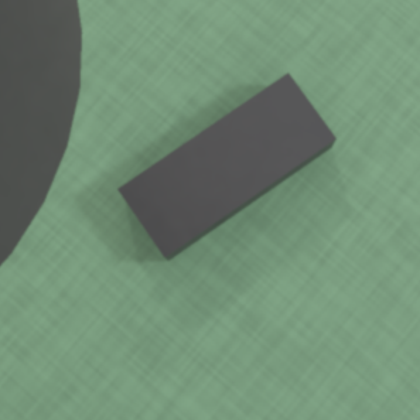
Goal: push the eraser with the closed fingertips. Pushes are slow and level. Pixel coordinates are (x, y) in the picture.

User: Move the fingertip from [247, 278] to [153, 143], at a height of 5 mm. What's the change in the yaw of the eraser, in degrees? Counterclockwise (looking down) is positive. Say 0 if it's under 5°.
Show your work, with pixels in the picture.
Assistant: In the picture, it goes mostly up.
The center of mass is at [227, 167].
The push's line passes left of the center of mass.
Pushing up, left of the center of mass, turns it clockwise.
Answer: -56
